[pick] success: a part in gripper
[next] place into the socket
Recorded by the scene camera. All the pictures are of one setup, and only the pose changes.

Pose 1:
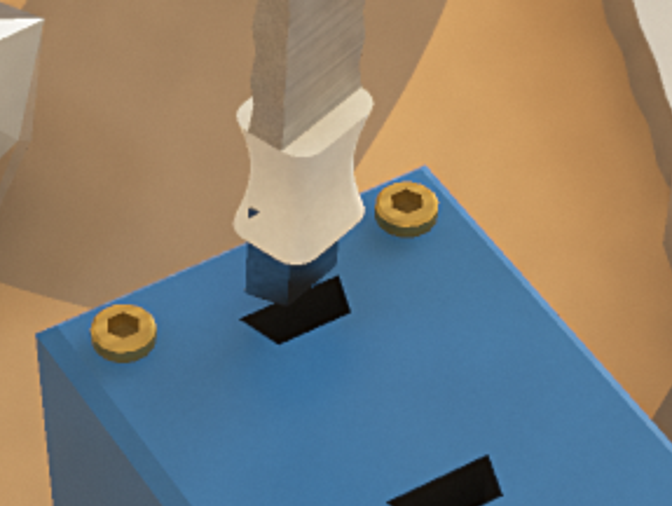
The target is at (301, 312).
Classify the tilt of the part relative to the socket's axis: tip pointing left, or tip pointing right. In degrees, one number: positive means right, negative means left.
-2
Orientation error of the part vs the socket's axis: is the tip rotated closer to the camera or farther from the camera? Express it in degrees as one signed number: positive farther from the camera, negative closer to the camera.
-2
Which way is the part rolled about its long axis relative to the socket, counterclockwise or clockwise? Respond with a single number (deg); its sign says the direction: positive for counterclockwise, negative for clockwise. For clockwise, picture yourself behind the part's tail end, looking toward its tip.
20
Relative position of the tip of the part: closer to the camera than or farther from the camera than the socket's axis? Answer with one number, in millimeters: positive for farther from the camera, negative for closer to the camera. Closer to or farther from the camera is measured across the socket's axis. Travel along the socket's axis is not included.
2.2
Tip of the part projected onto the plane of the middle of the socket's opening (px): (295, 293)
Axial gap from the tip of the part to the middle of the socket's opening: 1.9 mm

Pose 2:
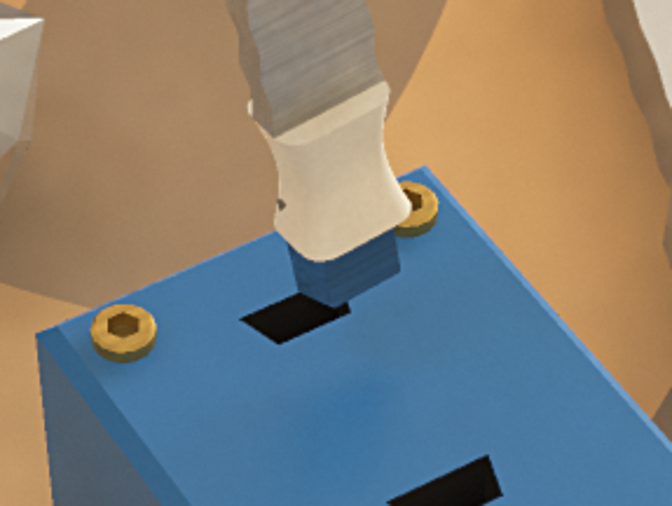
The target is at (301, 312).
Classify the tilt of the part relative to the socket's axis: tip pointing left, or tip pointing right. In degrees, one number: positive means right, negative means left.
10
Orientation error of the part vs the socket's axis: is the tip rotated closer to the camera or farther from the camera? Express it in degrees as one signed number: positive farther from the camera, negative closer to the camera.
-5
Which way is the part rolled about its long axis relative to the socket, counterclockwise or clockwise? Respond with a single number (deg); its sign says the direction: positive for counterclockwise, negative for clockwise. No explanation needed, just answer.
1
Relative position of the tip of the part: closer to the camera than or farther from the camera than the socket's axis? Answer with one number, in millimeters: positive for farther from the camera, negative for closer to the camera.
-3.1
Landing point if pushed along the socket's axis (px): (354, 341)
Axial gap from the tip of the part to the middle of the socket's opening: 7.3 mm

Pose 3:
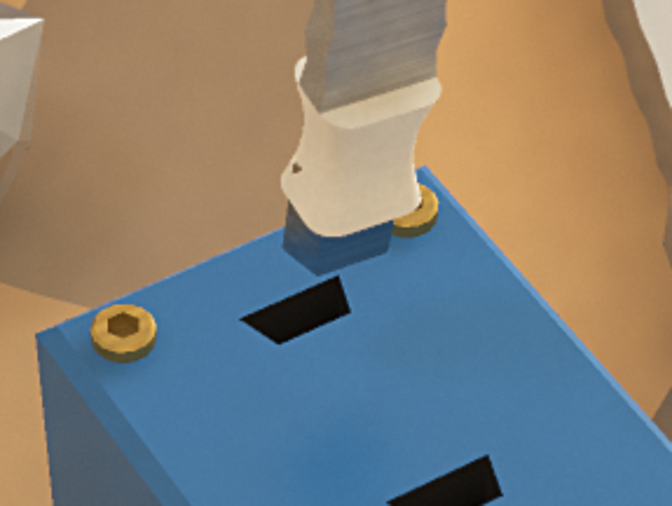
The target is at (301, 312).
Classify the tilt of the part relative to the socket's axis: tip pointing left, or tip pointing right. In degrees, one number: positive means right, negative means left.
-5
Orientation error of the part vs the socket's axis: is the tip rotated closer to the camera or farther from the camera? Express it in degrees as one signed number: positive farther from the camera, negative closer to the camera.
1
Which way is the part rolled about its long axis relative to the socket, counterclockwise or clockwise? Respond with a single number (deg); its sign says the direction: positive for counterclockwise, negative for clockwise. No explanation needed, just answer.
-3
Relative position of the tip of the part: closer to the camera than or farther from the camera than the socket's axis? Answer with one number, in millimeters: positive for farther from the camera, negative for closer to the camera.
-4.4
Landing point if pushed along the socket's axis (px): (339, 352)
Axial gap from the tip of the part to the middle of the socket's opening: 11.9 mm

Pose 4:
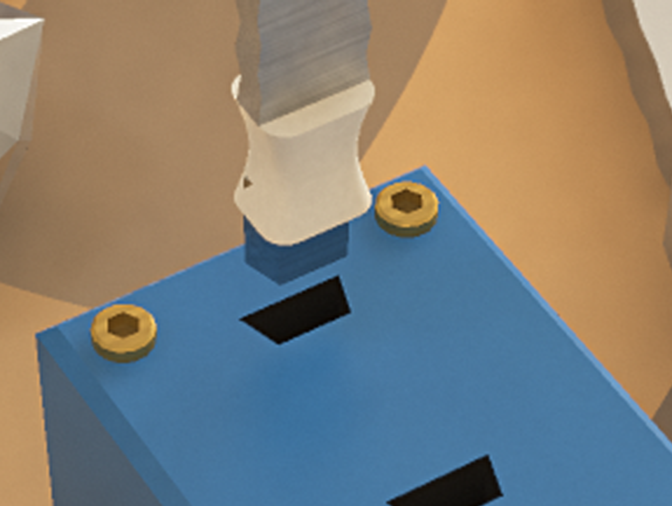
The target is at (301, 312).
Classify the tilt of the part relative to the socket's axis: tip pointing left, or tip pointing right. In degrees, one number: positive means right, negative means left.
0
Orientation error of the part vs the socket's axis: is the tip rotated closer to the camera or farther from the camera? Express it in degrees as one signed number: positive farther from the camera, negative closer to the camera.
0
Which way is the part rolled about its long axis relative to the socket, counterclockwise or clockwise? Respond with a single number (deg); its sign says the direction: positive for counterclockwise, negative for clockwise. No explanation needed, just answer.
0
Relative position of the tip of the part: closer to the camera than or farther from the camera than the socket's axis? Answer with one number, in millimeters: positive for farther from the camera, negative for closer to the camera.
0.0
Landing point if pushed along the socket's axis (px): (301, 312)
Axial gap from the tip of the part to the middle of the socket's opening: 6.5 mm

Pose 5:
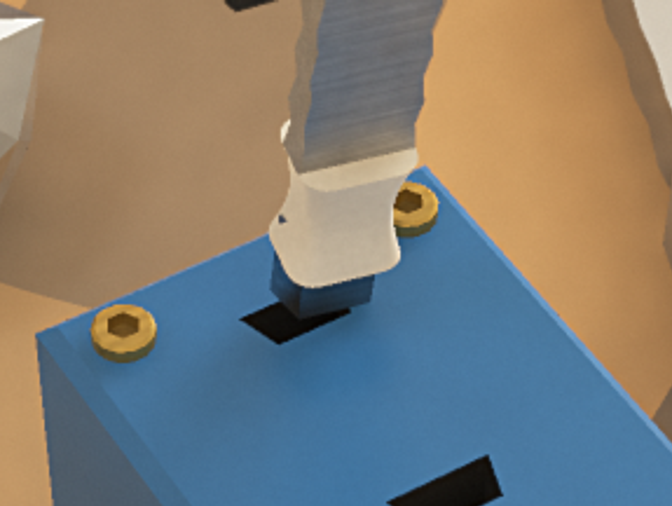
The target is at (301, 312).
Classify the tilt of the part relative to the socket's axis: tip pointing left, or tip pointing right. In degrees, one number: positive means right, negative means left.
-5
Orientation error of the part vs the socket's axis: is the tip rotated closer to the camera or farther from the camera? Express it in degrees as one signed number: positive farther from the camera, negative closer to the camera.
4
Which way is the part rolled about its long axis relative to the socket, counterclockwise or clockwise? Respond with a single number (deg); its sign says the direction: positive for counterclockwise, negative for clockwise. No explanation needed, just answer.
-10
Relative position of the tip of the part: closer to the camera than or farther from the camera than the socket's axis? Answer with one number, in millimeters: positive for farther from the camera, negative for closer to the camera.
1.4
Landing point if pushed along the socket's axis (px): (326, 300)
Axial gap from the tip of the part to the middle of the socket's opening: 0.5 mm

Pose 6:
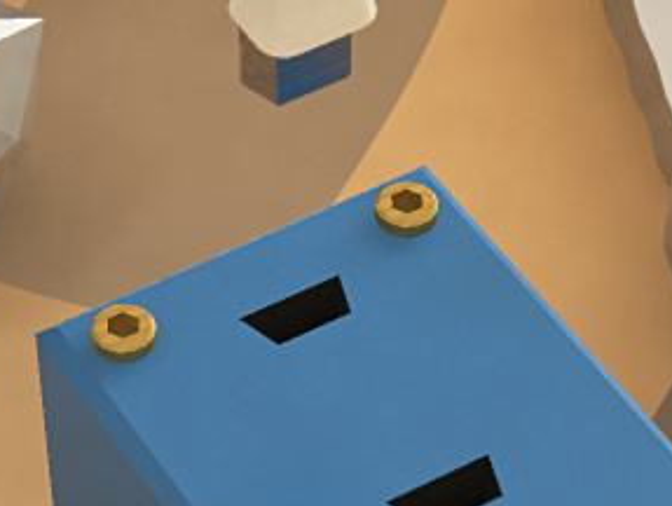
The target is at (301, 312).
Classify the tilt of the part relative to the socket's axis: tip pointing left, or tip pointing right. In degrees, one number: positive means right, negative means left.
0
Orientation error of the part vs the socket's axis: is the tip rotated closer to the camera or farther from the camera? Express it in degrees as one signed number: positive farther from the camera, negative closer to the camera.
0
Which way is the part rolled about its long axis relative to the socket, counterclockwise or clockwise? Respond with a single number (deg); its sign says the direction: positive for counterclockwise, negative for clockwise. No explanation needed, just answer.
0
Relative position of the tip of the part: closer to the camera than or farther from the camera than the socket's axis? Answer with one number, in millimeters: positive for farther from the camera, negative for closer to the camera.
0.2
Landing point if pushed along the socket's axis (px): (300, 311)
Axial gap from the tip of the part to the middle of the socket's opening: 25.7 mm

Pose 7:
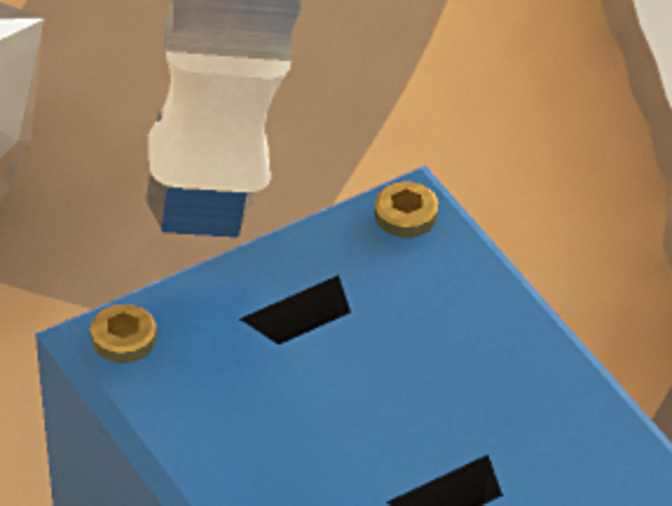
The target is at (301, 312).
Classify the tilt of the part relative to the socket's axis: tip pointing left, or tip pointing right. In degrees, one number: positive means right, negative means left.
-8
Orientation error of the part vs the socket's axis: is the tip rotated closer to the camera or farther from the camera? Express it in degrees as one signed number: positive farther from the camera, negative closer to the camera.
-5
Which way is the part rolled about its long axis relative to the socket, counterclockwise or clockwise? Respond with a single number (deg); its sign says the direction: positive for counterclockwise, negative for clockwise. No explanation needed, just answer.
-28
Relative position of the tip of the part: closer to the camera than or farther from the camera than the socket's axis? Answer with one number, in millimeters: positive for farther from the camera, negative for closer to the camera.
5.6
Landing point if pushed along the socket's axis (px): (200, 264)
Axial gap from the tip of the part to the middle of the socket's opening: 5.1 mm
